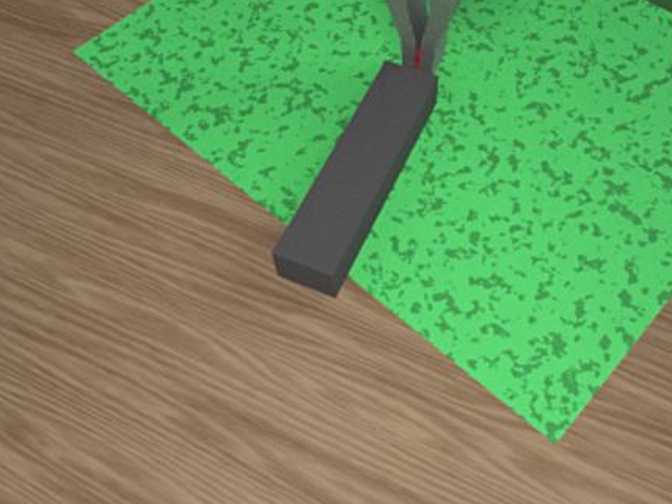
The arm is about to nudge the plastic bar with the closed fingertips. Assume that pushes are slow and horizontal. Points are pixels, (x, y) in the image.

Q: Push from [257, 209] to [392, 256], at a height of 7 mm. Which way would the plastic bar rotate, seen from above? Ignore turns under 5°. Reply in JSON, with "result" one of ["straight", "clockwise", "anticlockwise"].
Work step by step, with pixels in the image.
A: In the image, it goes mostly right.
The center of mass is at [362, 170]. Projected to the push's height, it's at [362, 175].
The push's line passes below the center of mass.
Pushing right, below the center of mass, turns it counterclockwise.
Answer: {"result": "anticlockwise"}
